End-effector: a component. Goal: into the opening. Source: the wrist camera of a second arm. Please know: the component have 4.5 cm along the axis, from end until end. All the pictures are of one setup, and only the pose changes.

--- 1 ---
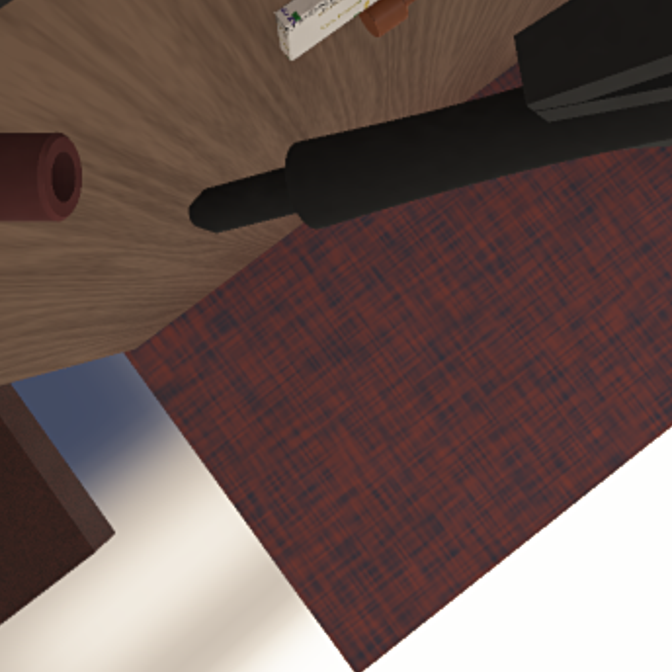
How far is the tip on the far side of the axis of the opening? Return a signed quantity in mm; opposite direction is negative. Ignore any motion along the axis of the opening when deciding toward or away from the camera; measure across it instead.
-0.4
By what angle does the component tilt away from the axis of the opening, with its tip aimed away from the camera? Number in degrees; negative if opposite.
16.2
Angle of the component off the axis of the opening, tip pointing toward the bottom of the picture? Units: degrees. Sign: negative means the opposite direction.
12.6
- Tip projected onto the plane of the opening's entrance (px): (61, 214)
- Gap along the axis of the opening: 11.8 mm

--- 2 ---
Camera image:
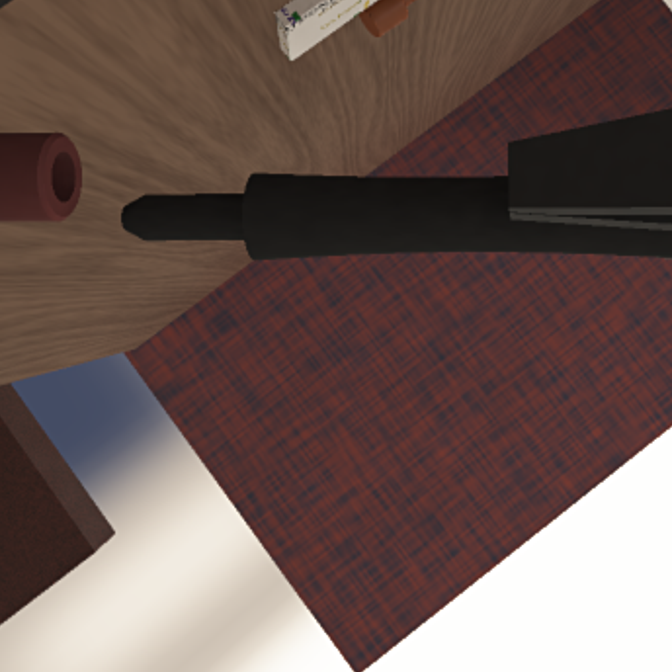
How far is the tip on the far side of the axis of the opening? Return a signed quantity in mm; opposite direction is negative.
-1.7
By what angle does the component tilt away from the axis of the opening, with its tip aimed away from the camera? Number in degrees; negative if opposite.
0.3
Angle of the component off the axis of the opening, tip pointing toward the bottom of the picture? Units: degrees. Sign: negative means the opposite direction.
0.6
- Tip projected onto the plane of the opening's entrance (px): (53, 217)
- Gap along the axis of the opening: 6.4 mm

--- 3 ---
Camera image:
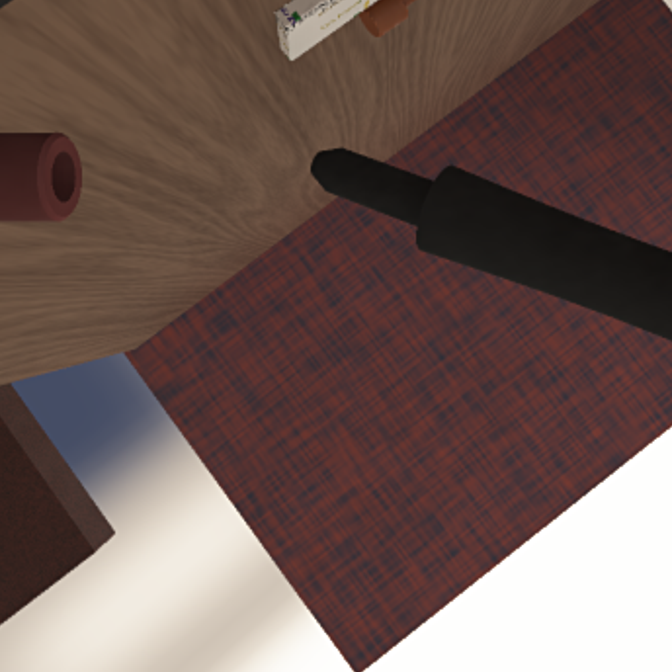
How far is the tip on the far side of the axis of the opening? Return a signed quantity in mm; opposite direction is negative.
-0.2
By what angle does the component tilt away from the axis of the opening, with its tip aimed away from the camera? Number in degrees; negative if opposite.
14.6
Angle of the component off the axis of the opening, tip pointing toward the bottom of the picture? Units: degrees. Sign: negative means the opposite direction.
-19.0
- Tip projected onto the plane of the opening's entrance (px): (62, 165)
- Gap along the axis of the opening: 22.0 mm
